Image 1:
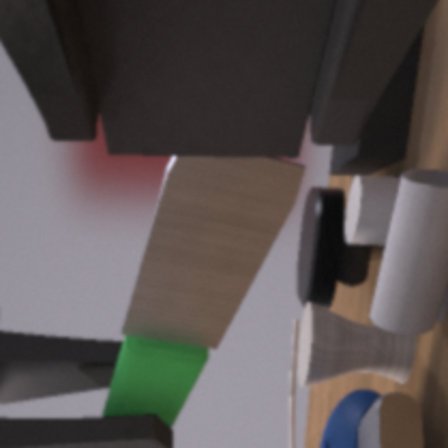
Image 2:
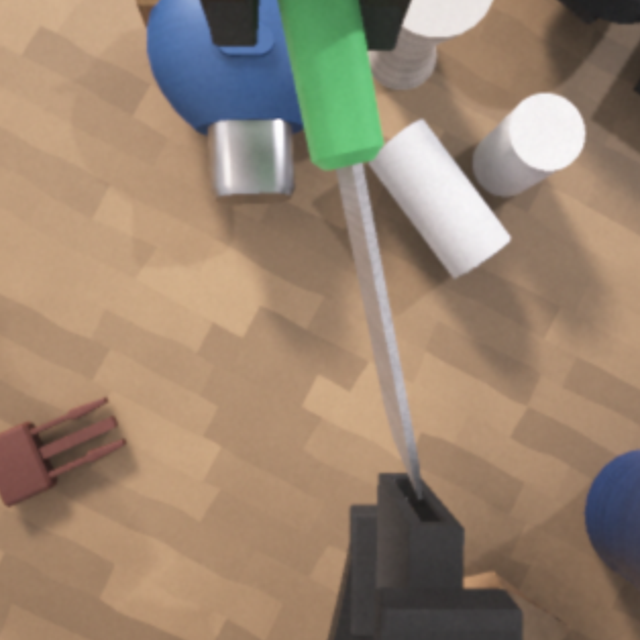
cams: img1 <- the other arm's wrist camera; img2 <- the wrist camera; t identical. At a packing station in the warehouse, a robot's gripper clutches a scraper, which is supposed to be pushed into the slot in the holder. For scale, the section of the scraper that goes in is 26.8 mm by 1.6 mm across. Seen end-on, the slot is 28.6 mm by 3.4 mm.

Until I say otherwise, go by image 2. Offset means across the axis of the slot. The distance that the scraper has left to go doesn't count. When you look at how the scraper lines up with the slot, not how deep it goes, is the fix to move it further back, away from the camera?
No

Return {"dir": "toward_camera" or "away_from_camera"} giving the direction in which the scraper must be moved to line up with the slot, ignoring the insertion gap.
{"dir": "toward_camera"}

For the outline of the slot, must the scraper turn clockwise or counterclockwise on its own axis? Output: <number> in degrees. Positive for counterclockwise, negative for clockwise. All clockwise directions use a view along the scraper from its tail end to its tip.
0

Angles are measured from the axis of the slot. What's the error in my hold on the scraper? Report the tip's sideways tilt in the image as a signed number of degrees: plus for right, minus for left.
10°

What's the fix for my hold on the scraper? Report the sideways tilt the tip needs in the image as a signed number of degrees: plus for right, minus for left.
-10°

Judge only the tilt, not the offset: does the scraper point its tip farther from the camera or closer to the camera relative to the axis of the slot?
farther

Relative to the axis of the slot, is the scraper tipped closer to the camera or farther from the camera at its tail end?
closer
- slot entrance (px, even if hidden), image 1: (204, 137)
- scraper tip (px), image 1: (247, 151)
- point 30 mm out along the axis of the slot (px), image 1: (202, 232)
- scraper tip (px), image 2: (406, 465)
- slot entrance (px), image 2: (414, 494)
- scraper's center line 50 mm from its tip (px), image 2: (358, 223)
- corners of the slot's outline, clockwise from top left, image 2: (392, 475), (408, 475), (442, 520), (422, 520)
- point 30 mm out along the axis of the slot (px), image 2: (415, 335)
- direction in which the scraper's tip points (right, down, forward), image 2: [0.22, 0.94, 0.25]
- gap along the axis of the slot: 3.6 mm
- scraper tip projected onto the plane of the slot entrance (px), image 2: (406, 483)
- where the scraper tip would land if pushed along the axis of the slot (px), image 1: (248, 137)

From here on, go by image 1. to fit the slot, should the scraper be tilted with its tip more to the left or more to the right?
left

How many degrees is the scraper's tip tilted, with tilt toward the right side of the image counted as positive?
15°
